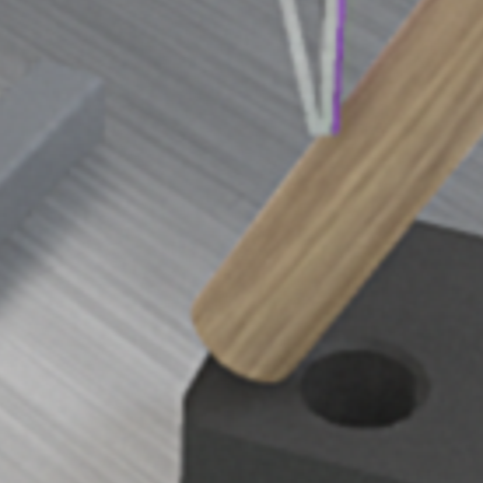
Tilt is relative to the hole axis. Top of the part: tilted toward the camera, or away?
Away
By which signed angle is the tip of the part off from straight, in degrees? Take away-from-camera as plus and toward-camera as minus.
-2°
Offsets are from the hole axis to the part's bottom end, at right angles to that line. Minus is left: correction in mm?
16.5 mm
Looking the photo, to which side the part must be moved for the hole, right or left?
Right
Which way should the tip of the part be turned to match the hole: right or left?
Right
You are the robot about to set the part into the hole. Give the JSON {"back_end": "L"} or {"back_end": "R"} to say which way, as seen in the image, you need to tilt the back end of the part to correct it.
{"back_end": "L"}
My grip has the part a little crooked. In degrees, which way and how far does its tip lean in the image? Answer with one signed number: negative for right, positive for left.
28°
